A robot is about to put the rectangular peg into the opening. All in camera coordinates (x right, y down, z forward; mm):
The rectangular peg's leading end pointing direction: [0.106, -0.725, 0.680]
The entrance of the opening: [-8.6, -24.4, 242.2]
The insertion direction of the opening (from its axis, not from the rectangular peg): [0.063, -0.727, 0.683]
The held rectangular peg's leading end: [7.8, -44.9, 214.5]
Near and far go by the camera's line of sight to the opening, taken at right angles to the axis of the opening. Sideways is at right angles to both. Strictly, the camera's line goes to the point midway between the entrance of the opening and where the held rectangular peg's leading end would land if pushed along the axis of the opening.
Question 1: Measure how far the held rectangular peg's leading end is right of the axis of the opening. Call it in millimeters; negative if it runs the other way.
13.7
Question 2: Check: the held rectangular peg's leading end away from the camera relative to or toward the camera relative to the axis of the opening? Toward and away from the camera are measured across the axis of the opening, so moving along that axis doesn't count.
Toward
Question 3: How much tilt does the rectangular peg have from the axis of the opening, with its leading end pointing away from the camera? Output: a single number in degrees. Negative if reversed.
-0.2
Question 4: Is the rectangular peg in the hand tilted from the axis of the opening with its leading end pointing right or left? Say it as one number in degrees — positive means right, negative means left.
2.5
